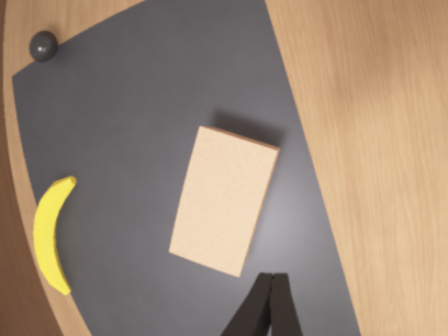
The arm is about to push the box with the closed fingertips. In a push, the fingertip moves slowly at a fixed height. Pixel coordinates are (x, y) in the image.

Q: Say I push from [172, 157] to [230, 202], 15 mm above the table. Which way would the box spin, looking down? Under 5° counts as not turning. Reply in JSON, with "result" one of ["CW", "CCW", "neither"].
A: {"result": "neither"}
